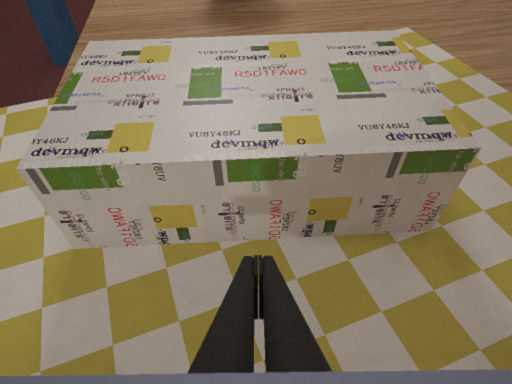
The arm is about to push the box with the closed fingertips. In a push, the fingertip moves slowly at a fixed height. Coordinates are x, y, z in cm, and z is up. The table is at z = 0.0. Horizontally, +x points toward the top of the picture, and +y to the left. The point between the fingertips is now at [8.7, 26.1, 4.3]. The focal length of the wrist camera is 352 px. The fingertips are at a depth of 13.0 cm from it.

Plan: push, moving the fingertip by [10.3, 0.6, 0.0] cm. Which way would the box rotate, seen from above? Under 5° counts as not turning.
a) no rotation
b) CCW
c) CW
a

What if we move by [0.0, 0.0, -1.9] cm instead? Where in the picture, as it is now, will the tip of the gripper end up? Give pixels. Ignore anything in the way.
[258, 298]

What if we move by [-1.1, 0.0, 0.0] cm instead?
[258, 304]
